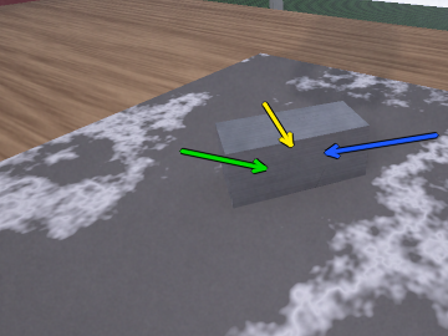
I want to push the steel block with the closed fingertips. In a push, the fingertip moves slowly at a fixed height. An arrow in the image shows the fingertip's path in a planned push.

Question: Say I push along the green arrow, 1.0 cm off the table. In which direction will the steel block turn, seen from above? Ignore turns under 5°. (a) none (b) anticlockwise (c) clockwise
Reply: b
